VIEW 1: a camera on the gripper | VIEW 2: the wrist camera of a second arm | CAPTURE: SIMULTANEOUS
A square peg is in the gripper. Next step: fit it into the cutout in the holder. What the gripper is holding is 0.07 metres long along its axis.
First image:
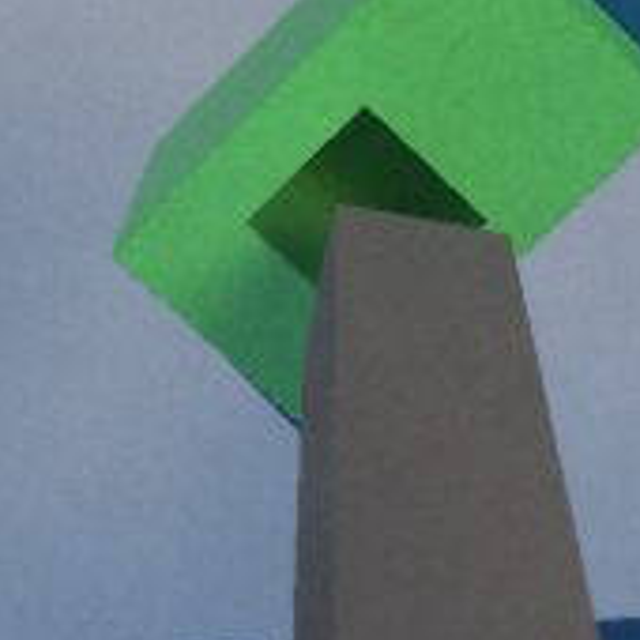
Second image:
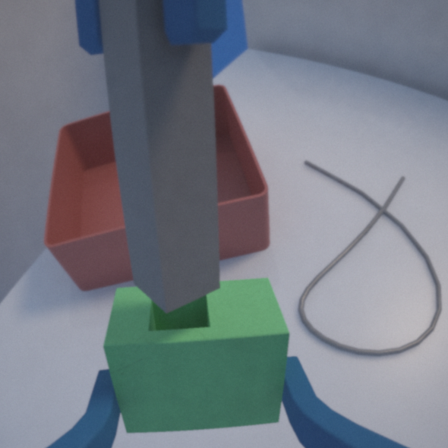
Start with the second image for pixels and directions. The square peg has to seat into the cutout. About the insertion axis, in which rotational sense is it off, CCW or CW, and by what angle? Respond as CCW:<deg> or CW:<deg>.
CCW:33

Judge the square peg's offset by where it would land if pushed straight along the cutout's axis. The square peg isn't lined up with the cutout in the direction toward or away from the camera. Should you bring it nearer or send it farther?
Farther

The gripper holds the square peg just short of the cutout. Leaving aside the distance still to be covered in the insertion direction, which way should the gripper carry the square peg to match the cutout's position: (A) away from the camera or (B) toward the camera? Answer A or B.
A

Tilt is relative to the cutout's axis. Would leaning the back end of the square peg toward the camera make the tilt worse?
Yes

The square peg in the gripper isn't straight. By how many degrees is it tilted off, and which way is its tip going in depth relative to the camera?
2°, tip away from the camera

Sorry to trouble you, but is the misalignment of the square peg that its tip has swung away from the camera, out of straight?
Yes
